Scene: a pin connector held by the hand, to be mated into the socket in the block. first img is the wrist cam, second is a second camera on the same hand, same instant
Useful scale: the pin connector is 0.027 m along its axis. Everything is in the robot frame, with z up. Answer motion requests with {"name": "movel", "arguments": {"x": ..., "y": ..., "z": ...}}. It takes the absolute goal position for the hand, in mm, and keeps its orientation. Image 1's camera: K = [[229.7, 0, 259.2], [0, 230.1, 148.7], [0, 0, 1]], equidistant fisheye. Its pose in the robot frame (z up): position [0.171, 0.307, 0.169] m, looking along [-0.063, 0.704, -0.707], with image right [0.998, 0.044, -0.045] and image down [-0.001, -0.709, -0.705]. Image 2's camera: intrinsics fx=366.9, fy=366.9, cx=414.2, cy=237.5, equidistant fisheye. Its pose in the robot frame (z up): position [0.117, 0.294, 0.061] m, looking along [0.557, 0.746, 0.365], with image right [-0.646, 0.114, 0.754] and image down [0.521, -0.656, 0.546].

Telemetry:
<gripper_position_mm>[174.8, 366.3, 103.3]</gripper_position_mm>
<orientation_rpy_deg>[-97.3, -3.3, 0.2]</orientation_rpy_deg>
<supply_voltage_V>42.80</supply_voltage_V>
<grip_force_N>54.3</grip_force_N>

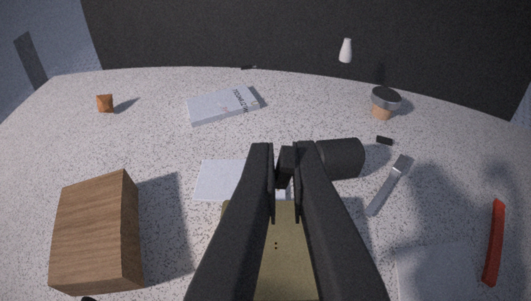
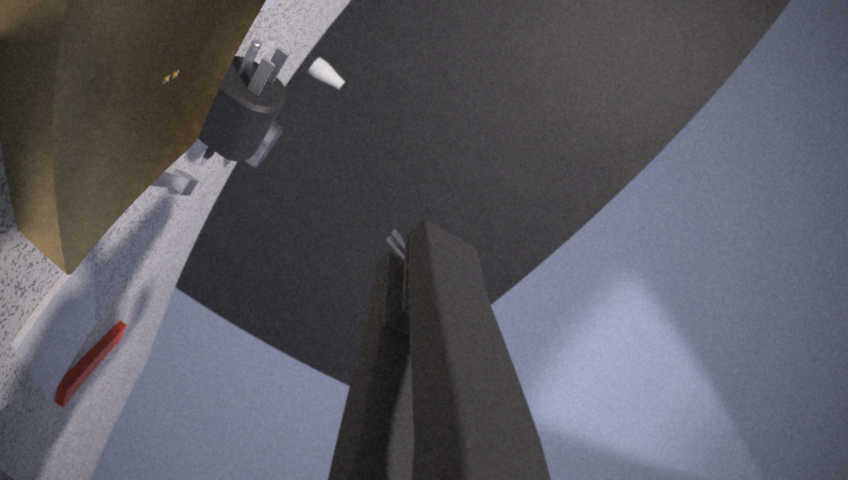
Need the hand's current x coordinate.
174.8 mm
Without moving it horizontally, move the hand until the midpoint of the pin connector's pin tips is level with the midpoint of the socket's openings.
{"name": "movel", "arguments": {"x": 174.8, "y": 366.3, "z": 34.4}}
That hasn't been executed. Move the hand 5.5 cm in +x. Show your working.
Now at [174.8, 366.3, 103.3]
Move by [55.0, 0.0, 0.0]
x: 174.8 + 55.0 = 229.8
y: 366.3 + 0.0 = 366.3
z: 103.3 + 0.0 = 103.3
Final answer: {"name": "movel", "arguments": {"x": 229.8, "y": 366.3, "z": 103.3}}
